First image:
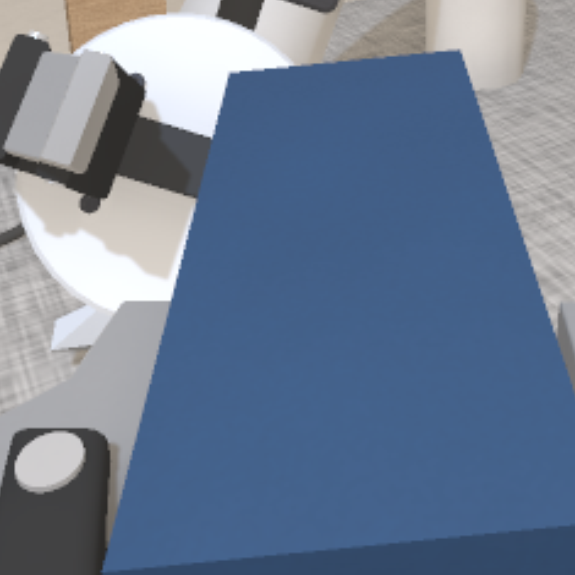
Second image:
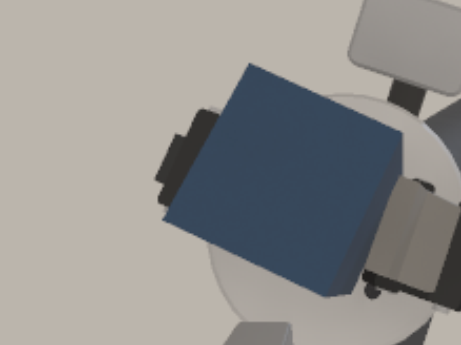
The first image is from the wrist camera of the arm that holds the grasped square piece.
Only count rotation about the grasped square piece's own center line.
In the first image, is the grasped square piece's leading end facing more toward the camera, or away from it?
away

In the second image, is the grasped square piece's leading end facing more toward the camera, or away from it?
toward

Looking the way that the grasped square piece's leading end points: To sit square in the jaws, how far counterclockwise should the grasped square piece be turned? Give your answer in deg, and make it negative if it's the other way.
-5

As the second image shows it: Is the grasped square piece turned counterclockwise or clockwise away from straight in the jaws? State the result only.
clockwise

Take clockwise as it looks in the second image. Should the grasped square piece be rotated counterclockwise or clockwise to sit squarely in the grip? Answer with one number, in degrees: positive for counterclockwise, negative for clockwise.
5
